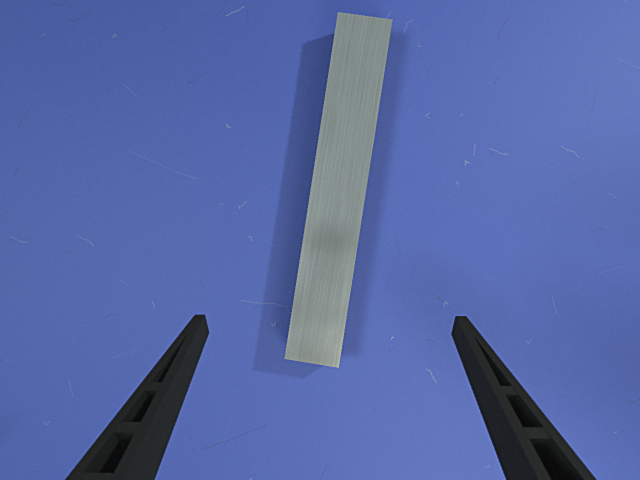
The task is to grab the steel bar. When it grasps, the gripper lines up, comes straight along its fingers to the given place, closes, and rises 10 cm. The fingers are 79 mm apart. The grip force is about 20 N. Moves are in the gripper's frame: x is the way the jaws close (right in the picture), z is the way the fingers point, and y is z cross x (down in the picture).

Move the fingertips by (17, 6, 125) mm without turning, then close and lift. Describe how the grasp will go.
It's held firmly, and lifts cleanly.

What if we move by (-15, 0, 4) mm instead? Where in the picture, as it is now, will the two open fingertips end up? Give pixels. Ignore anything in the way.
(166, 314) and (403, 315)

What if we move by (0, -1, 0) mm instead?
(206, 321) and (453, 323)

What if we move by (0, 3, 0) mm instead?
(208, 330) and (451, 332)

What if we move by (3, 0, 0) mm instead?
(217, 323) and (463, 325)
